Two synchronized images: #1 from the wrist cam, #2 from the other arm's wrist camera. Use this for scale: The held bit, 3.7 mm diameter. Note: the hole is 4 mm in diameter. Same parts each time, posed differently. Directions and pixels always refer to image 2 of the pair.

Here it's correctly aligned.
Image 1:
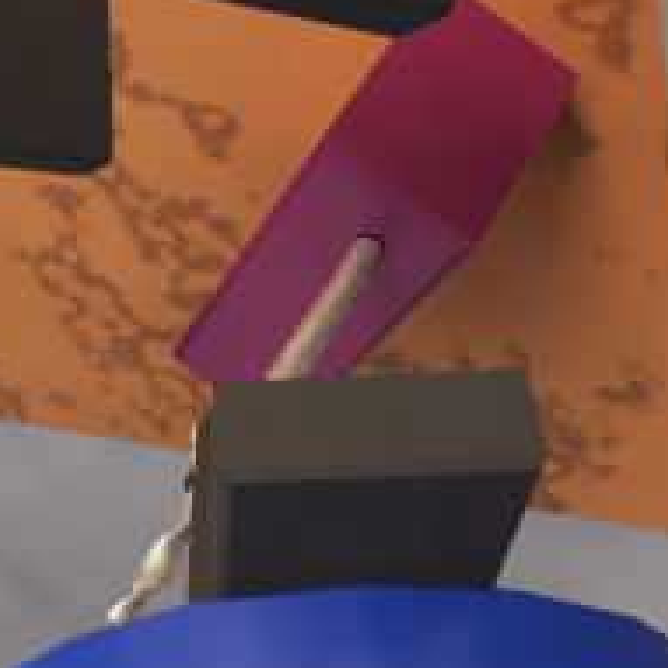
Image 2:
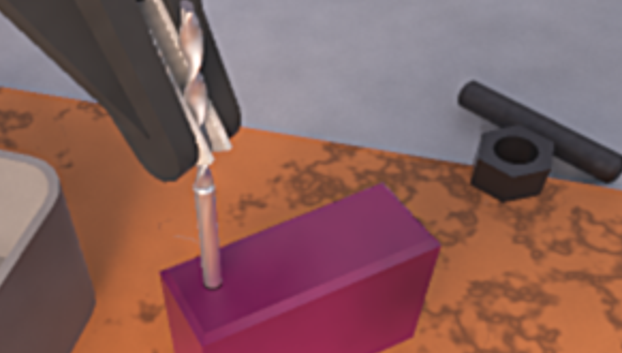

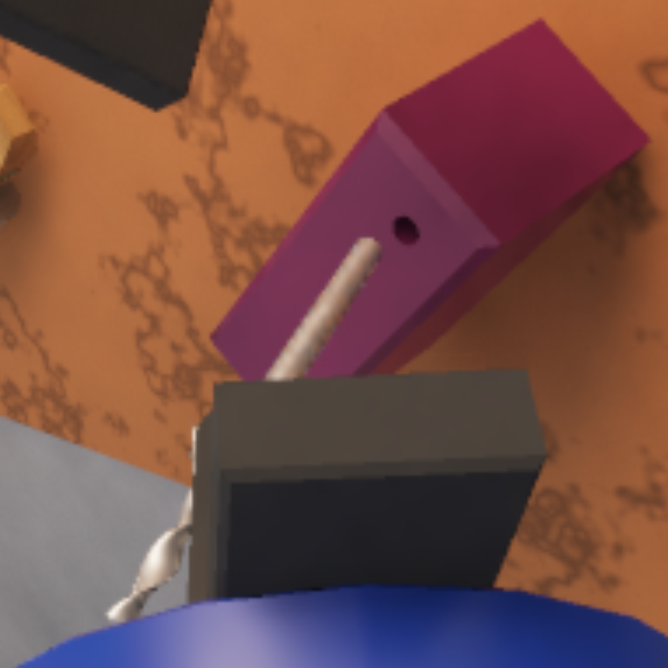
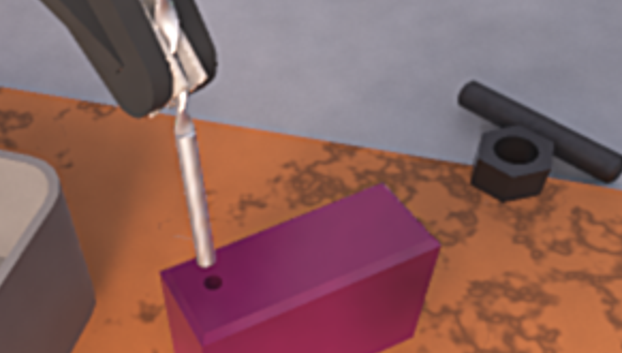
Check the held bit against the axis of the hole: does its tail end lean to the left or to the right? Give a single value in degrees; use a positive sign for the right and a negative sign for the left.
-3.3
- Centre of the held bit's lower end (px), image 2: [206, 262]
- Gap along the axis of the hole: 7.3 mm

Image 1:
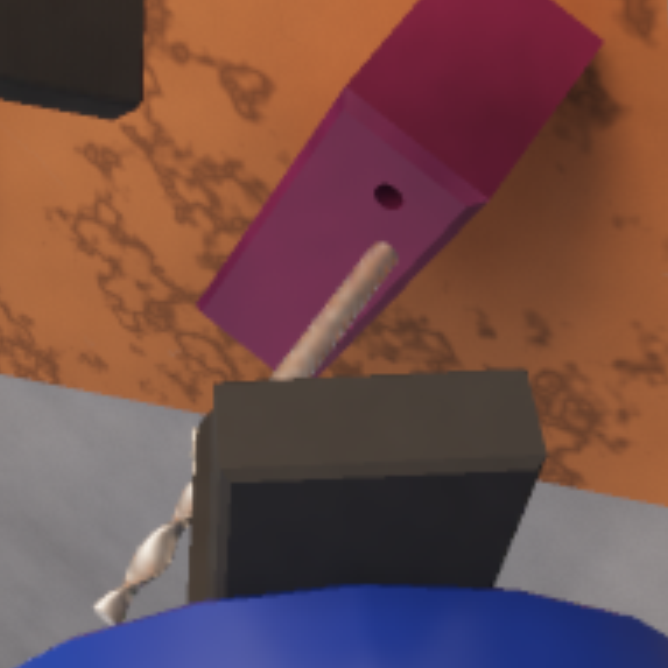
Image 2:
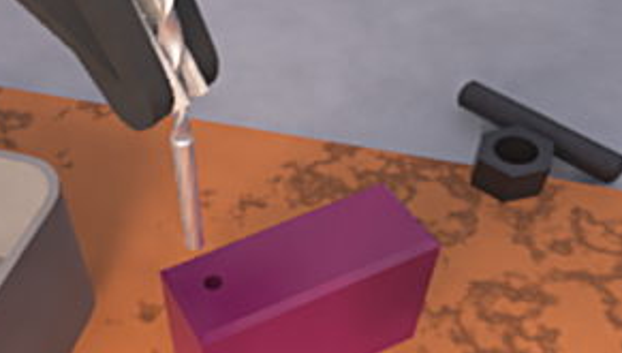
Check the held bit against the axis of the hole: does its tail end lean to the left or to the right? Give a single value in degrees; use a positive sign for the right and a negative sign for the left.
0.0
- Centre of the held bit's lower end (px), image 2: [194, 245]
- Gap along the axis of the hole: 8.6 mm

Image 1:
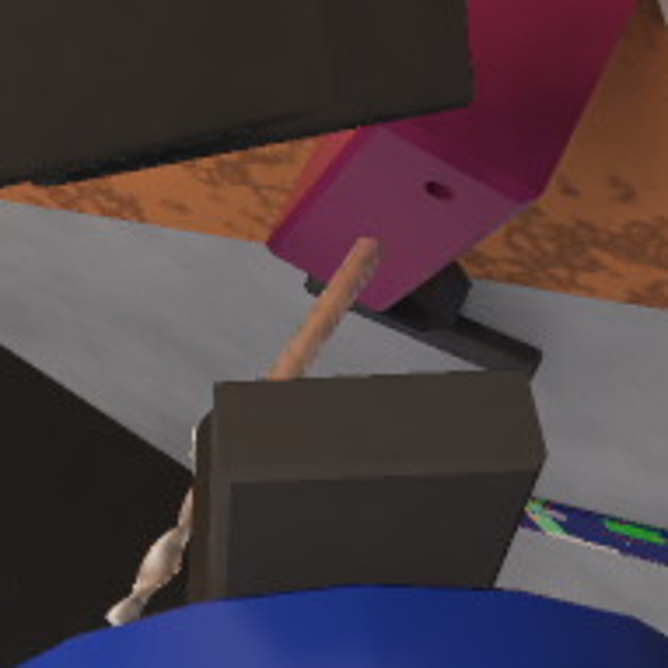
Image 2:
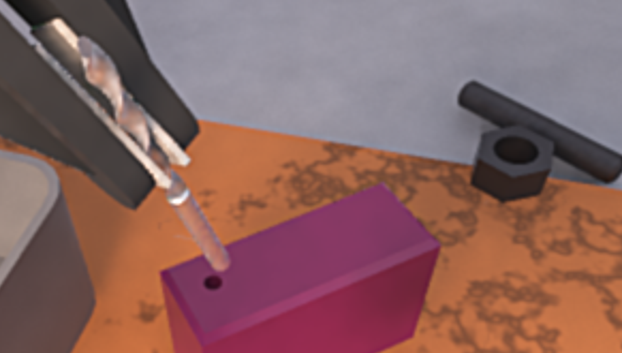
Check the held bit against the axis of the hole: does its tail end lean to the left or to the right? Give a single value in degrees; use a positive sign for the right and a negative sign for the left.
-13.6
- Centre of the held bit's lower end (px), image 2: [221, 262]
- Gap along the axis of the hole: 10.4 mm

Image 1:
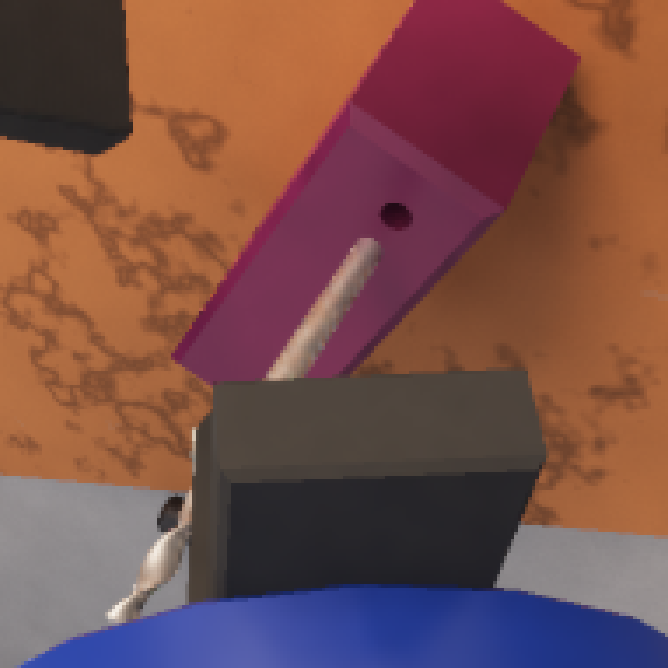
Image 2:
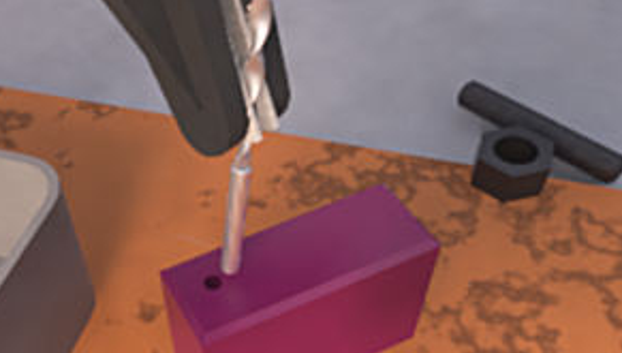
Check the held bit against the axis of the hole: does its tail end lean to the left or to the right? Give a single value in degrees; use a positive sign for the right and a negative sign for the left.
6.9
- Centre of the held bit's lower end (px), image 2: [229, 268]
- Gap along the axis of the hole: 2.7 mm

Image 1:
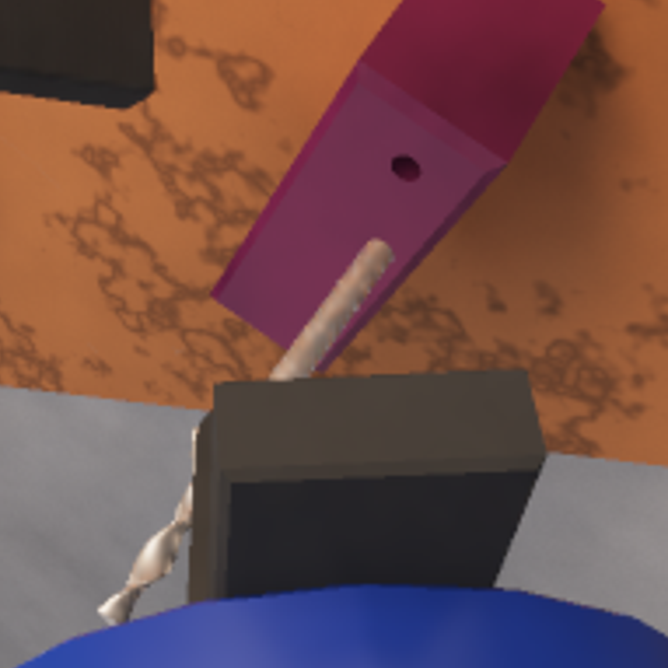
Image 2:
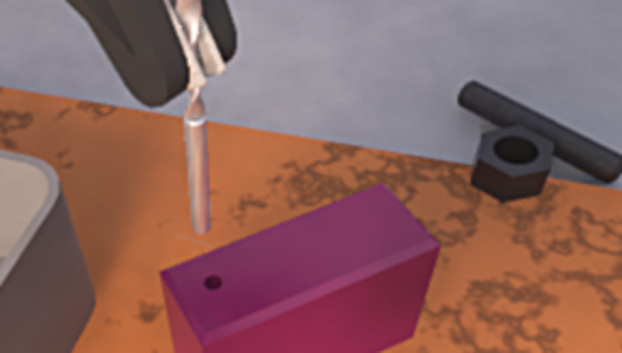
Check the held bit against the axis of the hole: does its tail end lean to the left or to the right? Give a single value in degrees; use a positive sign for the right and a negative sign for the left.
1.8
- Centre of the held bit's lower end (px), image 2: [201, 228]
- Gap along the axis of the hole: 13.3 mm
